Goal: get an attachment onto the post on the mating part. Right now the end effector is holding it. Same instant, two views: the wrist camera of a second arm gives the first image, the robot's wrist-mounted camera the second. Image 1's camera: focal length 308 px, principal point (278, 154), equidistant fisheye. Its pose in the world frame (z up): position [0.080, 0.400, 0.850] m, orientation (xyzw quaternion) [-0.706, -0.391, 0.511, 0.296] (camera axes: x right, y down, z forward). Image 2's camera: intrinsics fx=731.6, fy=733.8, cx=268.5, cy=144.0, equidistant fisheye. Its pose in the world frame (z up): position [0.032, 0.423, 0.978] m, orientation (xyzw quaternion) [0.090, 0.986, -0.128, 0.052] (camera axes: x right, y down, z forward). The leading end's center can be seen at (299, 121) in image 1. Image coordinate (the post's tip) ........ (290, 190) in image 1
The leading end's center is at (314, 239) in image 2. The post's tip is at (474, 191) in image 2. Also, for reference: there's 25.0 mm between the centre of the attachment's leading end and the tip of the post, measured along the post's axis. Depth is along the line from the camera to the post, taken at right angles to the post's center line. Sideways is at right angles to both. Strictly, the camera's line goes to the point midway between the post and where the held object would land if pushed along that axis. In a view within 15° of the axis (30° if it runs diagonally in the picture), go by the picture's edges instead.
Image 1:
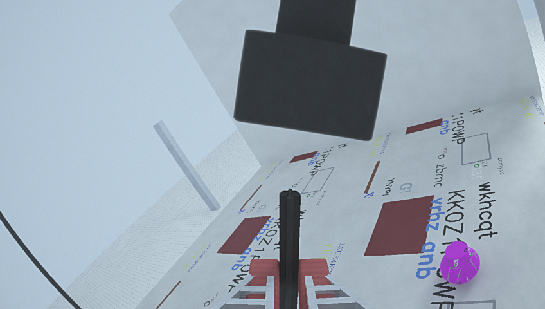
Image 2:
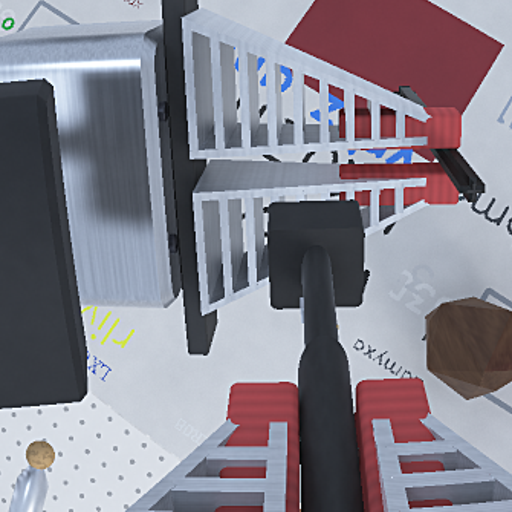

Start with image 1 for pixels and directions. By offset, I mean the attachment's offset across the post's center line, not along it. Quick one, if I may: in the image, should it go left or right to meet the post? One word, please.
left

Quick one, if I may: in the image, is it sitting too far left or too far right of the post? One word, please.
right

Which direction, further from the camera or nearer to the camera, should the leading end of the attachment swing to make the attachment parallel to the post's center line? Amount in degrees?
Further, 1 degree

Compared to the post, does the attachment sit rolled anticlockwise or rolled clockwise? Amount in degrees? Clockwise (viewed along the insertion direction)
0 degrees

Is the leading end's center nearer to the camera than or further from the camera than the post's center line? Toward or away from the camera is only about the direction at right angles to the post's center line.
Nearer

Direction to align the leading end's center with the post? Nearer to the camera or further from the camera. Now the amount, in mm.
Further, 37 mm

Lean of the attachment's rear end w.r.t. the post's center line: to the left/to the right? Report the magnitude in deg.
Right, 9 degrees

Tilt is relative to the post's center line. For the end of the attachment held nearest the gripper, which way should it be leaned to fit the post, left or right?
left
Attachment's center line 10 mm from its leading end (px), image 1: (310, 51)
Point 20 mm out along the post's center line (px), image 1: (290, 119)
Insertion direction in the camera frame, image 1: [0.00, 0.97, 0.25]
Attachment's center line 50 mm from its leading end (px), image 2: (327, 430)
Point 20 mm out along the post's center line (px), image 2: (497, 223)
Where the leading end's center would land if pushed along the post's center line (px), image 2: (310, 196)
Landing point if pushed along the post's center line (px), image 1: (296, 269)
